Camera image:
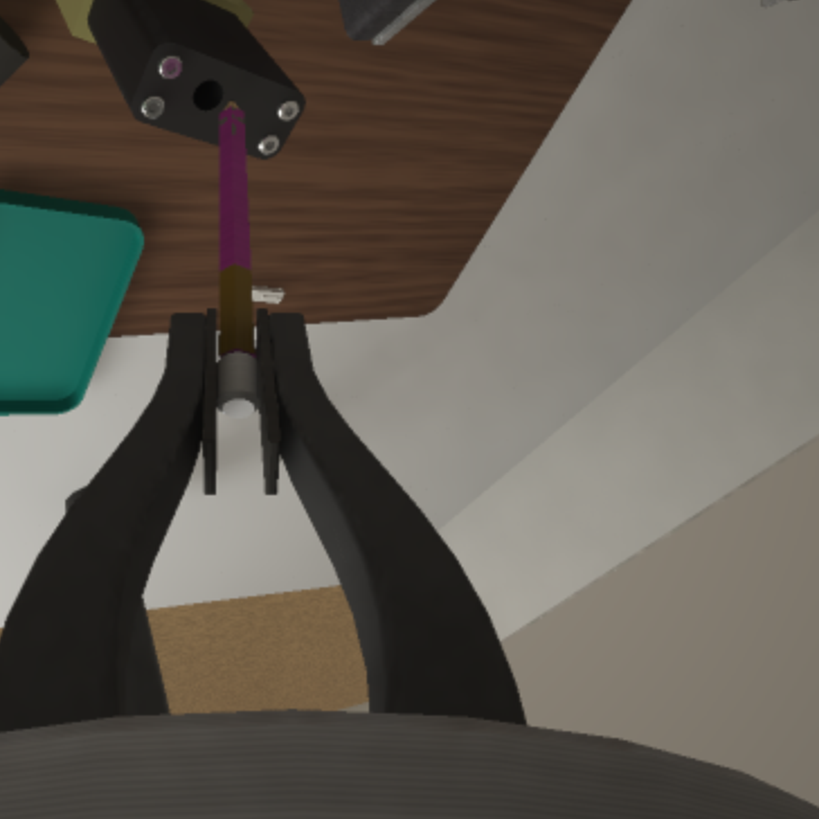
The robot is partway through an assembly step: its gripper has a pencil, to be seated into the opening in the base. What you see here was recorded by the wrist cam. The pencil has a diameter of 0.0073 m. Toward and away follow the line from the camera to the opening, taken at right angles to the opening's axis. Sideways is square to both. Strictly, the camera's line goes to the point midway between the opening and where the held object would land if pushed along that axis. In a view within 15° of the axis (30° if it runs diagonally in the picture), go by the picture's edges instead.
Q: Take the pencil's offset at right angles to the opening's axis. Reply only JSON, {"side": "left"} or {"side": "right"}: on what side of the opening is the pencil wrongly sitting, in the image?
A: {"side": "right"}
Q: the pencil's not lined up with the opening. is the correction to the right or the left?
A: to the left
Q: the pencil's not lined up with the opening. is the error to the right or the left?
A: to the right
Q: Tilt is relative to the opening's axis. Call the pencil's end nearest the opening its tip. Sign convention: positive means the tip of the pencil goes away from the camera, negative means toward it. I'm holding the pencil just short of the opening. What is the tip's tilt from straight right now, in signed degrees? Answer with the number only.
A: 11
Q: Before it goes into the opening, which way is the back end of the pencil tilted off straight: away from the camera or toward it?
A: The back end is tilted 11° toward the camera.
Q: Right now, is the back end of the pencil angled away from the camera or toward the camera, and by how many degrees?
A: Toward the camera, 11 degrees
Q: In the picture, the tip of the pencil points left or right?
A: right
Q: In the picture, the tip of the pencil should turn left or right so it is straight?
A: left
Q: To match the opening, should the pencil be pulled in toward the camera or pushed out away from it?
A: Pulled in
